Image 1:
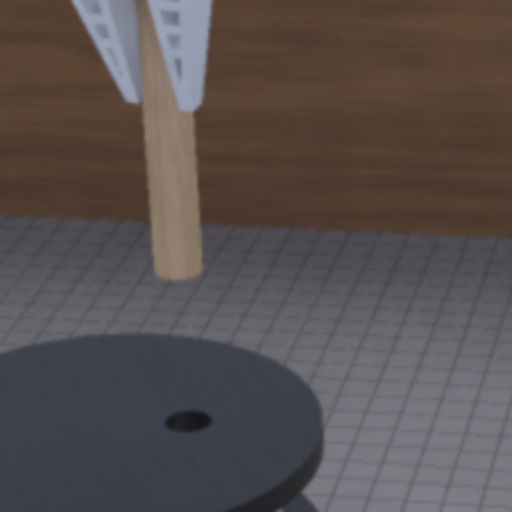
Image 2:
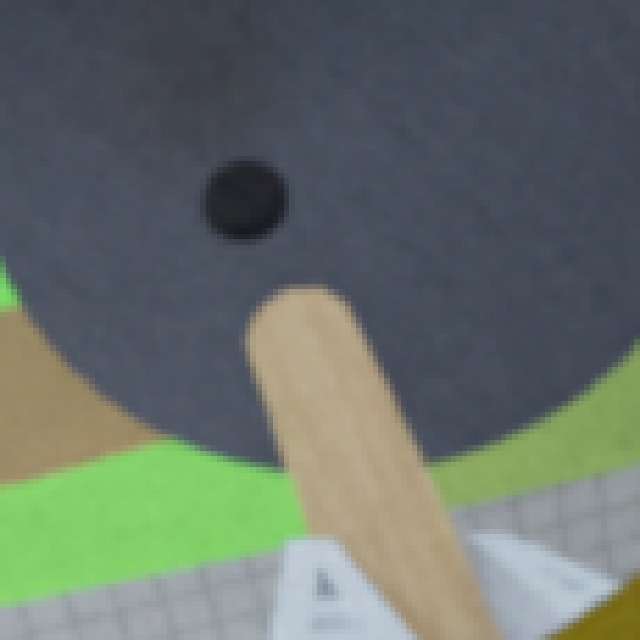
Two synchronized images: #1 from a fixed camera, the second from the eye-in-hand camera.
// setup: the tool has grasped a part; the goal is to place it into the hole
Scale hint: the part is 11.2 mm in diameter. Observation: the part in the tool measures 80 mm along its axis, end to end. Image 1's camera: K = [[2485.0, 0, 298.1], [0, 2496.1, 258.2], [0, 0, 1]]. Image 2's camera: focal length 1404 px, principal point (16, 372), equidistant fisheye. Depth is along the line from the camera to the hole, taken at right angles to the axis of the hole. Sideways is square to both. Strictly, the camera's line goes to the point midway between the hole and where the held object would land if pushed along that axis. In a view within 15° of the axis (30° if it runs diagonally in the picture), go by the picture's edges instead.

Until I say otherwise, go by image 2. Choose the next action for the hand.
It's lined up and straight, so push it straight in.
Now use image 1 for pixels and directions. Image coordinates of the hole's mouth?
(188, 421)
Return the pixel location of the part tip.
(178, 269)
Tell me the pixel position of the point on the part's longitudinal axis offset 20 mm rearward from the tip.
(173, 190)
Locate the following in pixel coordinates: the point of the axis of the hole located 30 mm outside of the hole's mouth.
(180, 307)
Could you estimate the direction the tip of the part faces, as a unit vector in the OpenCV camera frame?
[0.04, 0.92, 0.39]
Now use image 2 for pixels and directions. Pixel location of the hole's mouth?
(245, 201)
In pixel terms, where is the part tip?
(302, 338)
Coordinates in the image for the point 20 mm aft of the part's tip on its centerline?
(341, 435)
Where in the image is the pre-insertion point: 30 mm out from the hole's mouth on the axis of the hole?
(286, 298)
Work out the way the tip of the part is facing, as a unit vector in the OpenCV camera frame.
[0.00, -0.46, 0.89]
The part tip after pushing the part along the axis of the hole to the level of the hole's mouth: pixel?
(245, 202)
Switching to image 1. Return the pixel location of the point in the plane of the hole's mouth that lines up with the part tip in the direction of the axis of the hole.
(188, 421)
